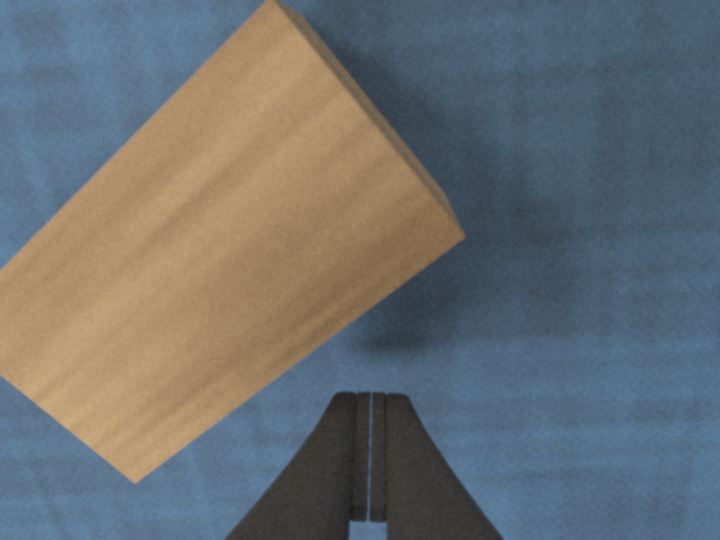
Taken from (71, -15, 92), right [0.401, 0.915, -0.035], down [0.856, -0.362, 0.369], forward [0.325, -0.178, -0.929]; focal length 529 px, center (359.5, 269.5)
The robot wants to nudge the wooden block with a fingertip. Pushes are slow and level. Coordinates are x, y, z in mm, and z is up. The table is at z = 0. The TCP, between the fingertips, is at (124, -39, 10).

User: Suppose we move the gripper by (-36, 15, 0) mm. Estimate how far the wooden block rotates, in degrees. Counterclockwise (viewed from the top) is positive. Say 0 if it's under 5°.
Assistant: 28

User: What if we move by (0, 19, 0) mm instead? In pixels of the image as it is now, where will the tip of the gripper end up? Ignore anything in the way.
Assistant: (471, 364)

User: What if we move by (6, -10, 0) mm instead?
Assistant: (333, 441)
